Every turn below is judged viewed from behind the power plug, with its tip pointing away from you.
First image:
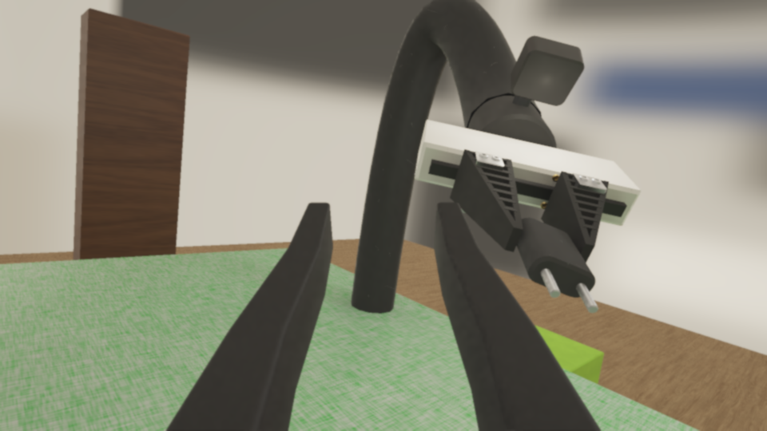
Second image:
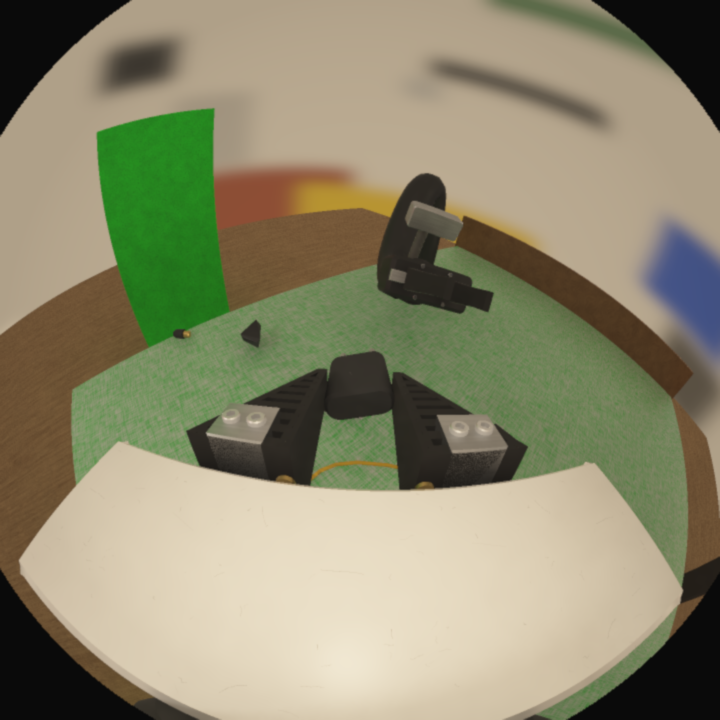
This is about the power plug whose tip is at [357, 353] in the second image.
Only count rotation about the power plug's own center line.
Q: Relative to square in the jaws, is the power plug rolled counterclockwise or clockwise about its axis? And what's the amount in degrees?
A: 12° counterclockwise
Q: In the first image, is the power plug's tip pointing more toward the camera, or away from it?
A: toward
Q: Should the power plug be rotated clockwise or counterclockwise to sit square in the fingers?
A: clockwise
